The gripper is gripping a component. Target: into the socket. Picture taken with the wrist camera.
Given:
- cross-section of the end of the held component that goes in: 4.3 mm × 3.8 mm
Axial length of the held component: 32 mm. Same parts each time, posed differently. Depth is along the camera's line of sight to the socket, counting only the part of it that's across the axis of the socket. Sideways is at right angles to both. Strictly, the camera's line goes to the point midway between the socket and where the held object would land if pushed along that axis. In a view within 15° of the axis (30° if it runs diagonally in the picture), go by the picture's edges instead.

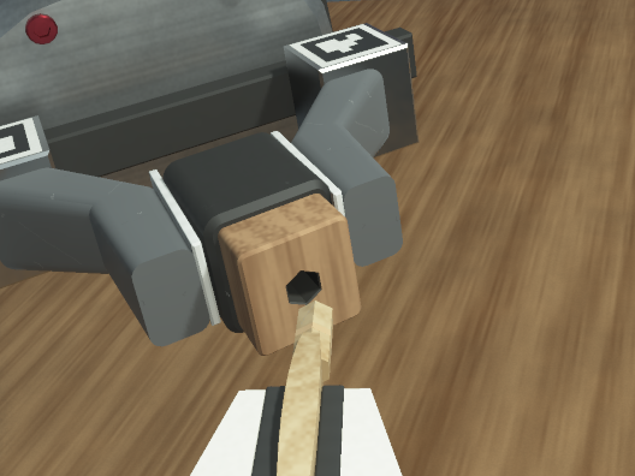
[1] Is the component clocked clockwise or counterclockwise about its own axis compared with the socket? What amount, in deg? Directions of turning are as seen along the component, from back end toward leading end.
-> clockwise, 6°

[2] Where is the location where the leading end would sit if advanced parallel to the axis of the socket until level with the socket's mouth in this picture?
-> (295, 290)

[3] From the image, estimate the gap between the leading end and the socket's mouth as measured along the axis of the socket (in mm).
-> 6 mm

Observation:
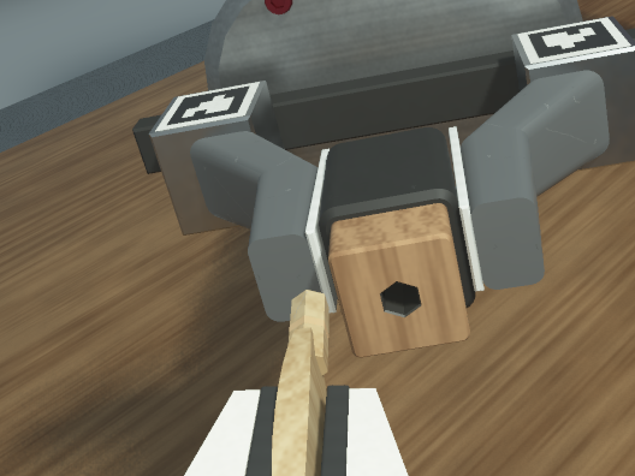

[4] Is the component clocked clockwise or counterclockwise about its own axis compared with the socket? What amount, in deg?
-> 0°

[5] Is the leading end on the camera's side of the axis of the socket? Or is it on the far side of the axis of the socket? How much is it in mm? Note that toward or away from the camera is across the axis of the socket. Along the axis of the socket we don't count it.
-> 0 mm

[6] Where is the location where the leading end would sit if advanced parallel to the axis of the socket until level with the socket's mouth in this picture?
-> (311, 293)

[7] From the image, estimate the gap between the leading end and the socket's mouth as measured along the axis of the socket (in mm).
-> 2 mm

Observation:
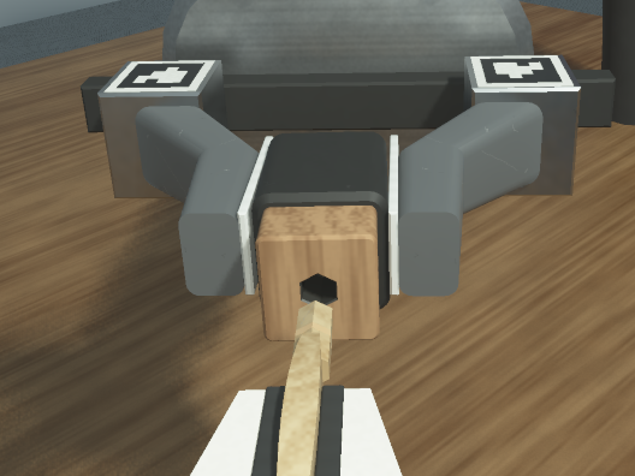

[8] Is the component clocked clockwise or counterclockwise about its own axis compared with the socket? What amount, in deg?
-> 0°

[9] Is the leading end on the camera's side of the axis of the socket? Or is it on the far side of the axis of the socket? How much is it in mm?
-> 0 mm

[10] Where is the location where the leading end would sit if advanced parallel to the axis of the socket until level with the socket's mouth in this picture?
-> (318, 291)

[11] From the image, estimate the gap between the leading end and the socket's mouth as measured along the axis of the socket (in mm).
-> 5 mm

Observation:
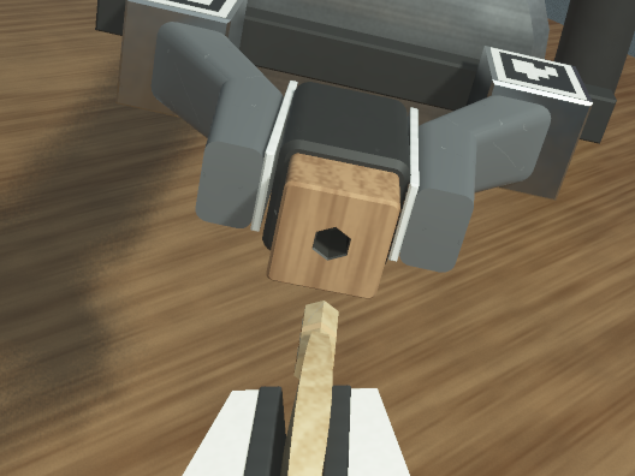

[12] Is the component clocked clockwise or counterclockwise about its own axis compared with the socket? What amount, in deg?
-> counterclockwise, 1°

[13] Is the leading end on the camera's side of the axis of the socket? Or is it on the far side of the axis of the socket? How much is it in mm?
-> far side, 3 mm

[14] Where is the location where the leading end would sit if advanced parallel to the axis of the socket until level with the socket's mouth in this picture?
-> (325, 264)

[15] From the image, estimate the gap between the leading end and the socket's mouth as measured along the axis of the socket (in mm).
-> 10 mm

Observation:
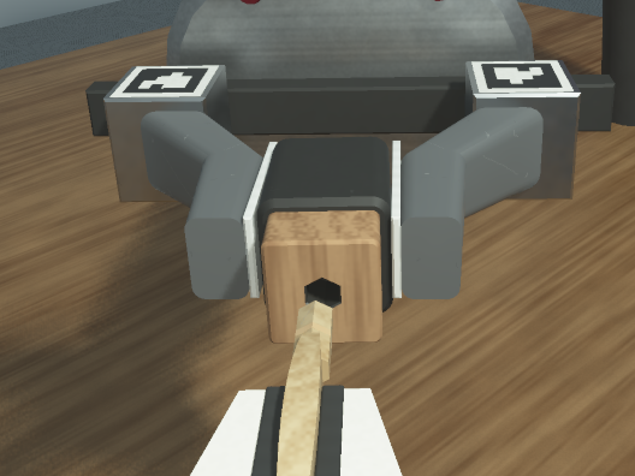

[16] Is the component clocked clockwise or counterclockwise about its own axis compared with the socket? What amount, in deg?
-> 0°

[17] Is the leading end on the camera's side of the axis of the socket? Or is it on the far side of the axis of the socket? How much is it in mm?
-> camera's side, 1 mm

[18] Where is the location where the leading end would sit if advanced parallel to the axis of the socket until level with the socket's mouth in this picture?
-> (319, 285)

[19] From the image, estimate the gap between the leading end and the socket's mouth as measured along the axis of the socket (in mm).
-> 6 mm

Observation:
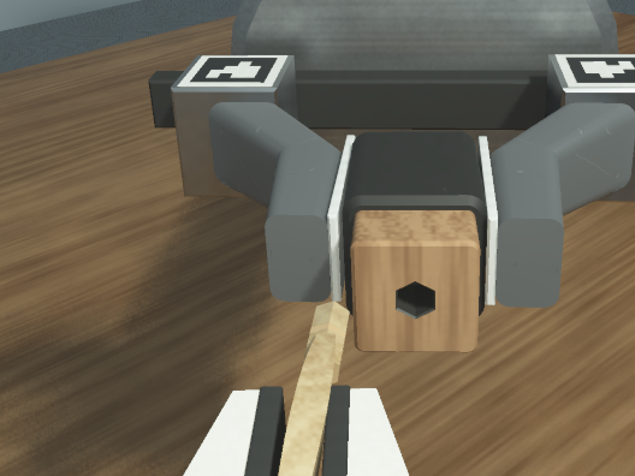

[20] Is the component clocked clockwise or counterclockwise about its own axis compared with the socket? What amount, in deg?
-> clockwise, 9°

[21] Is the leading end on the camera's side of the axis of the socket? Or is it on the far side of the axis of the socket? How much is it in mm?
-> far side, 3 mm

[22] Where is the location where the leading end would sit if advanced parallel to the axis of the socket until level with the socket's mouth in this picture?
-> (332, 314)

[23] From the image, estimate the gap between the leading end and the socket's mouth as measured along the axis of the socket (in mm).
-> 0 mm

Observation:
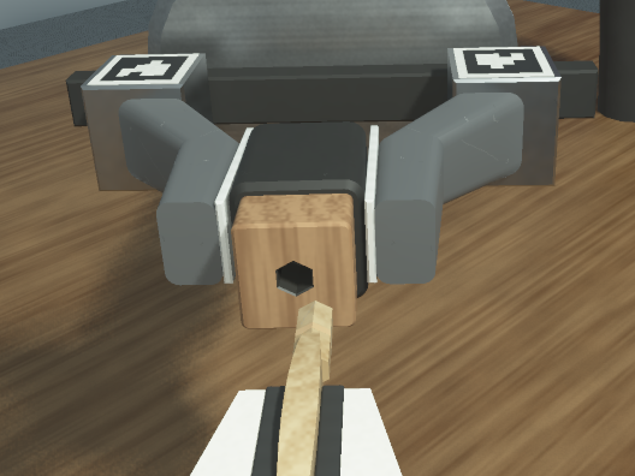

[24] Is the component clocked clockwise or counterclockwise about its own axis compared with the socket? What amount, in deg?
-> 0°

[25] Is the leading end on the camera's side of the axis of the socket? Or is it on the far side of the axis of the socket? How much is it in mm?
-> far side, 1 mm

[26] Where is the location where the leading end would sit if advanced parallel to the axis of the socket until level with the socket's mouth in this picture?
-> (319, 286)

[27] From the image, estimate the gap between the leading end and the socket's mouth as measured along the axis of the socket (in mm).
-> 6 mm

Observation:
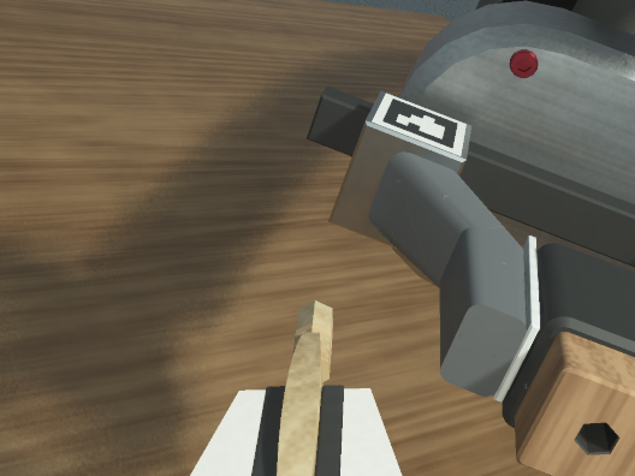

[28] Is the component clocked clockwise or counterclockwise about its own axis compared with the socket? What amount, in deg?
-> counterclockwise, 20°

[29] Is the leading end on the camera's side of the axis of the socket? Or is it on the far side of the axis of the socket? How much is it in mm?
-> camera's side, 13 mm

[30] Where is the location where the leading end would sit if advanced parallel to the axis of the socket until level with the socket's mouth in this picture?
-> (316, 313)

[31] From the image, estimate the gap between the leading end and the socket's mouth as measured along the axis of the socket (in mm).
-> 0 mm
